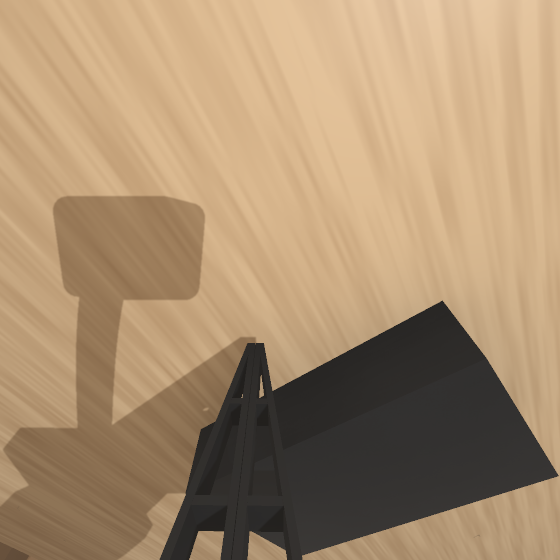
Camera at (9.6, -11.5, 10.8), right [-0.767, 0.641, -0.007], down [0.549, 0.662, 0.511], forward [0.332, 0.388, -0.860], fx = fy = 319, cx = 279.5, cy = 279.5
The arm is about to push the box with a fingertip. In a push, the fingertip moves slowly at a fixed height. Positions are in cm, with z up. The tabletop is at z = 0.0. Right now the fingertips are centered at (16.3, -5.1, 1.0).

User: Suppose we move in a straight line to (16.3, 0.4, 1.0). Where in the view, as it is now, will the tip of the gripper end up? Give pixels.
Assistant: (333, 416)

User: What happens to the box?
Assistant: It slides along with almost no turn.

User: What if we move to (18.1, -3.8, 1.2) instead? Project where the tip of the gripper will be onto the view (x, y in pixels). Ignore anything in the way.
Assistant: (245, 390)

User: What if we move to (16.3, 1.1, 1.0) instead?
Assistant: (340, 424)
